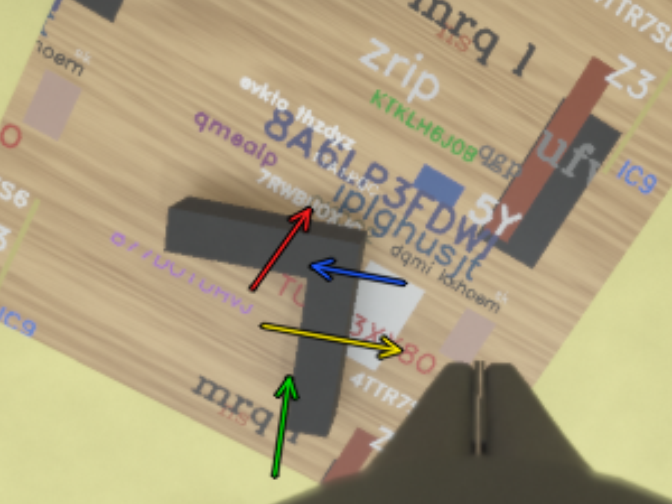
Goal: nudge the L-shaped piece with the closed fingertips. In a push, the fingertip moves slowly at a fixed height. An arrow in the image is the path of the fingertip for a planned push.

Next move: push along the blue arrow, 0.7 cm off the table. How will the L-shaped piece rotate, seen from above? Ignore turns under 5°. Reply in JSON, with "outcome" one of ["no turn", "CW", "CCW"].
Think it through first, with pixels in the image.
The push goes from [403, 283] to [313, 266].
In the image, it goes mostly left.
The center of mass is at [295, 294].
The push's line passes above the center of mass.
Pushing left, above the center of mass, turns it counterclockwise.
Answer: {"outcome": "CCW"}
